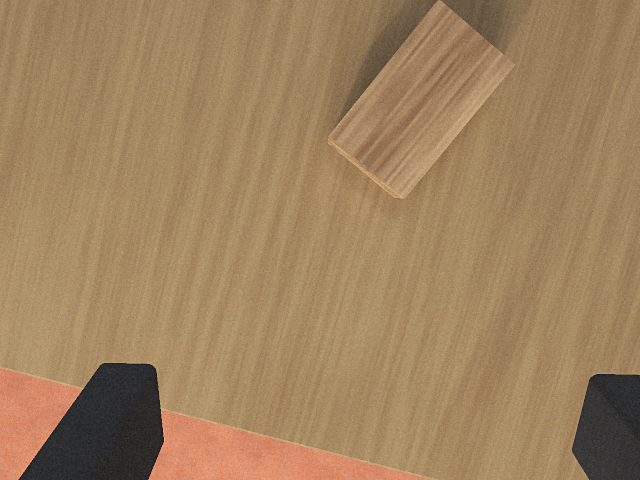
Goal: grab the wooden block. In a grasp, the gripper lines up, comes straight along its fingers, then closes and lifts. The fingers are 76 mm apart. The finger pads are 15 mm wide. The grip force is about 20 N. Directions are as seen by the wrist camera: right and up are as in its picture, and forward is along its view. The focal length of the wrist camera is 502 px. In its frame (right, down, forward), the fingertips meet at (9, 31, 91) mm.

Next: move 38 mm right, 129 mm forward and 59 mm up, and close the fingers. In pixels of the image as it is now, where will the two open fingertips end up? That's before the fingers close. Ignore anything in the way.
(341, 174) and (514, 178)

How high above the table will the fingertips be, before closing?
12 mm

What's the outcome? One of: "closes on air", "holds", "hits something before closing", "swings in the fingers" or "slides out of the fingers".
slides out of the fingers

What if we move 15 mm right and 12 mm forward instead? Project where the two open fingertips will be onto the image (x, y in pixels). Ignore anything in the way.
(253, 386) and (622, 394)

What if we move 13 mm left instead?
(91, 405) and (509, 414)

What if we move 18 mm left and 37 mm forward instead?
(136, 357) and (433, 364)

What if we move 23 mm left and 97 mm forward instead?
(182, 320) and (385, 324)

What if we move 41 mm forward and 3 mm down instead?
(210, 366) and (498, 372)

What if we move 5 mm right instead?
(191, 405) and (608, 414)
